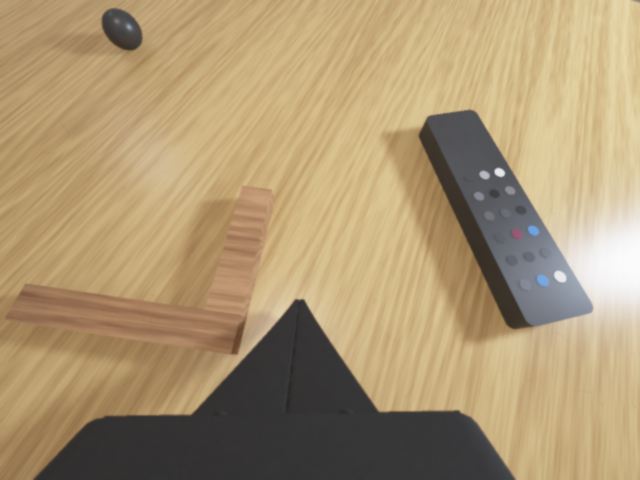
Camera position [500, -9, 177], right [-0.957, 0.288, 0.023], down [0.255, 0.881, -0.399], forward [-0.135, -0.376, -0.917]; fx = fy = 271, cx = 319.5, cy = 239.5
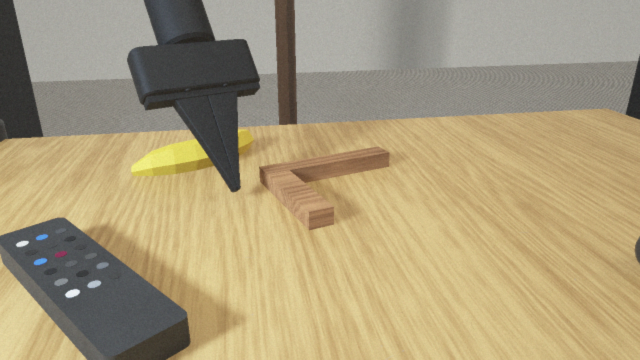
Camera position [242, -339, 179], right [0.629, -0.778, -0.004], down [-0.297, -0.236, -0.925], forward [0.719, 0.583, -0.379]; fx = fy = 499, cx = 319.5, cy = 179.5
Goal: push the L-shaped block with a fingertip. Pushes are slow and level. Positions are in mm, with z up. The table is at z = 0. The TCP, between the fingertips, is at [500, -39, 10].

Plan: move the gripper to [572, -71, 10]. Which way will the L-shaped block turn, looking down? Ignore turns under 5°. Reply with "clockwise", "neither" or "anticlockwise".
neither

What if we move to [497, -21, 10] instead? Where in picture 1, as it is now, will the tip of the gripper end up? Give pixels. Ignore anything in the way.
[313, 334]

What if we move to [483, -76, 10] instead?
[309, 245]

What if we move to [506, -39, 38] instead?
[286, 299]
